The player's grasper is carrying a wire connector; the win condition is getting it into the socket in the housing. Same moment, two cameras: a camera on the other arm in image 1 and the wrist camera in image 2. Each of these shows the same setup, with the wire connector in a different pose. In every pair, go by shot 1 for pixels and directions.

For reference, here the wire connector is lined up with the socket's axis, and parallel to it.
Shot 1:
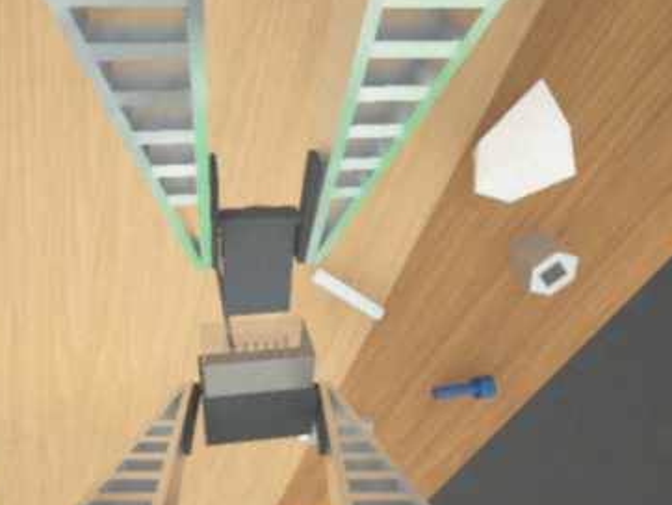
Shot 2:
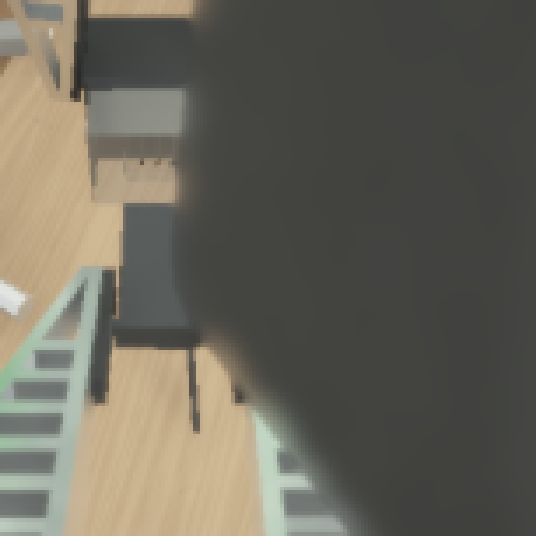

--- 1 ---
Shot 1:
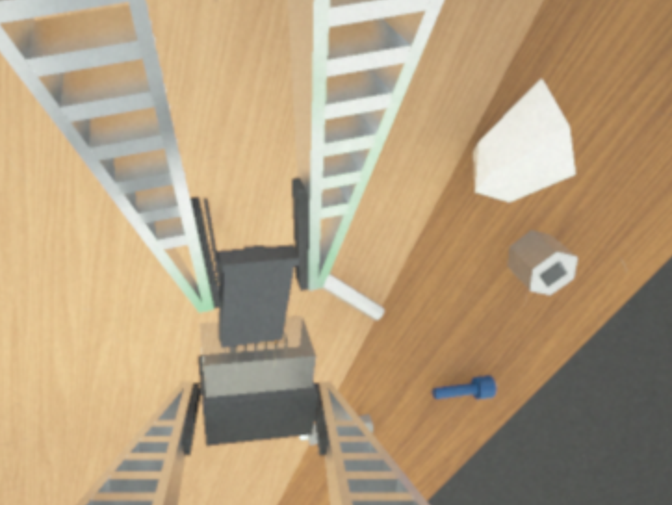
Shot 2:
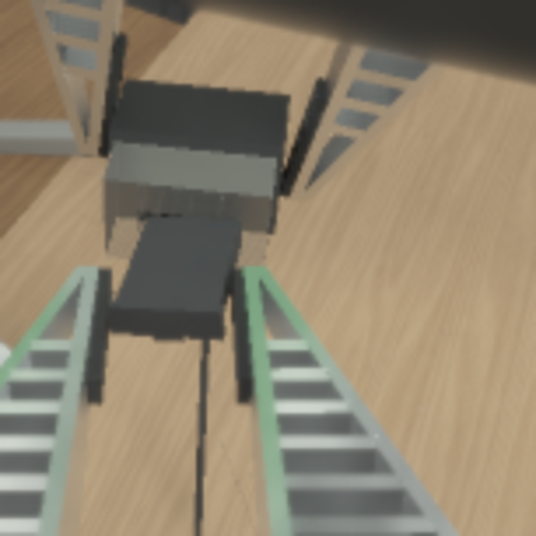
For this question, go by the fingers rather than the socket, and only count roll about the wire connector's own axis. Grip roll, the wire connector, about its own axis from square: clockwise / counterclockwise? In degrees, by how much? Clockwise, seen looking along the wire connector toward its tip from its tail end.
4 deg counterclockwise

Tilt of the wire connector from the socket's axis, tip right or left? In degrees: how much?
4 deg left
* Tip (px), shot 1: (250, 338)

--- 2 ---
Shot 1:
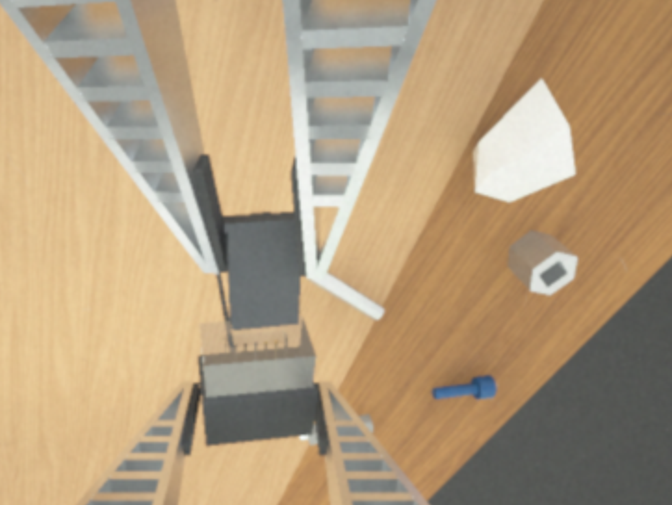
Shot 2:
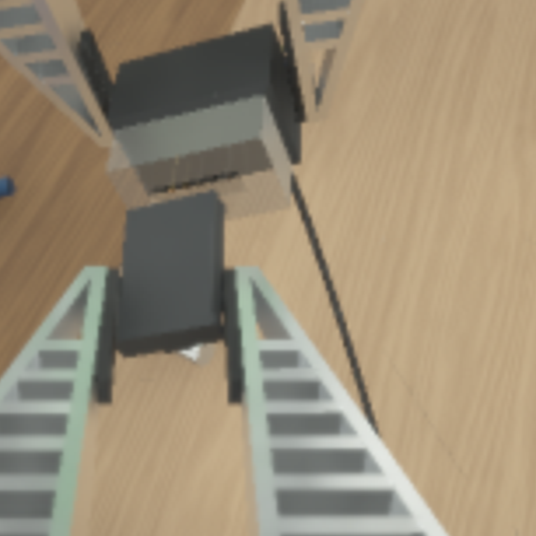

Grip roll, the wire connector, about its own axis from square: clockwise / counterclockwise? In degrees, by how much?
23 deg counterclockwise

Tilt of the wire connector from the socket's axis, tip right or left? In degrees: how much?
1 deg right
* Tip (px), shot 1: (264, 323)

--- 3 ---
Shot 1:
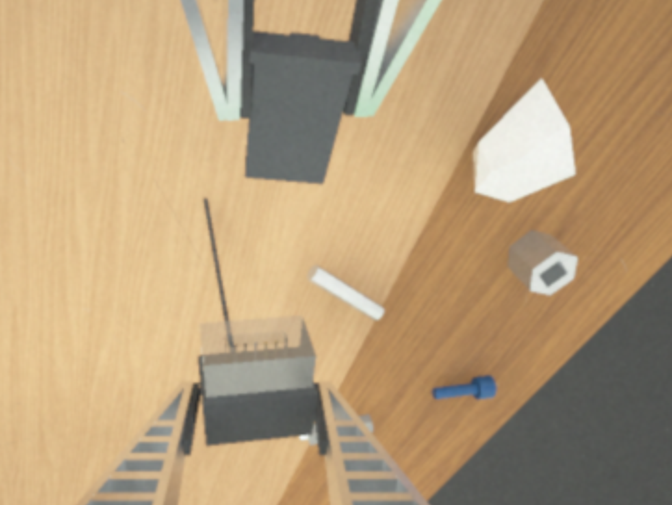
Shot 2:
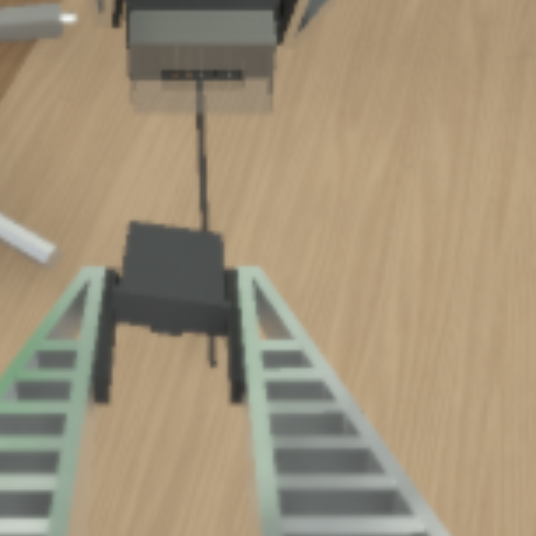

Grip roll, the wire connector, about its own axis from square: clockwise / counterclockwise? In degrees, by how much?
8 deg clockwise

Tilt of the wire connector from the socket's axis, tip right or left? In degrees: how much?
5 deg left
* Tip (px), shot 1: (284, 173)

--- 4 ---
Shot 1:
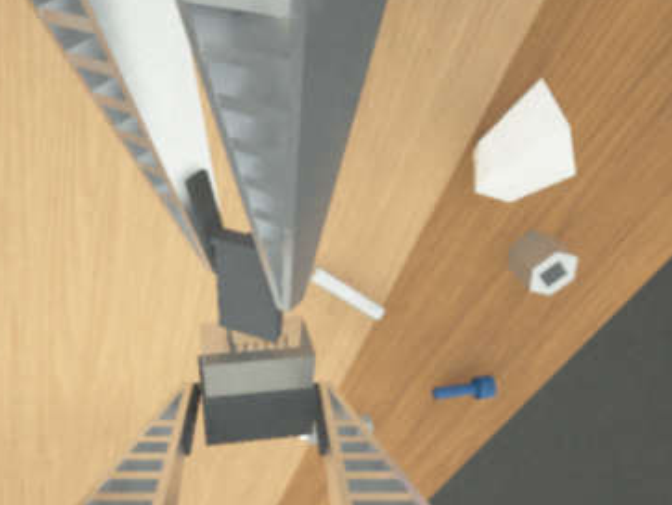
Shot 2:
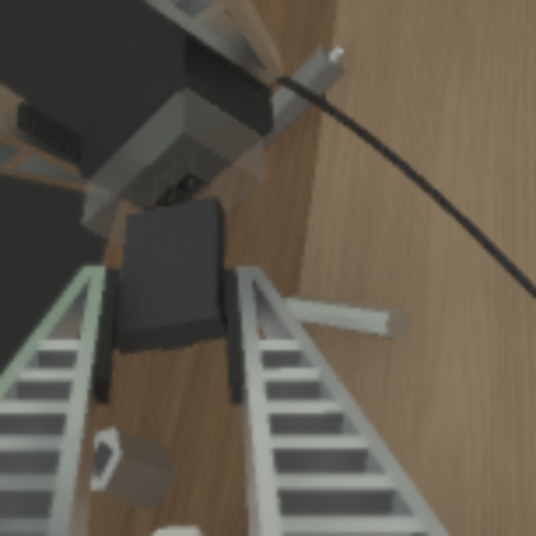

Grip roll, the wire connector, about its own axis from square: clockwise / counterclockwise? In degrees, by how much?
18 deg counterclockwise

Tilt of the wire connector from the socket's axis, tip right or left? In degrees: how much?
0 deg
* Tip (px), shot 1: (250, 329)
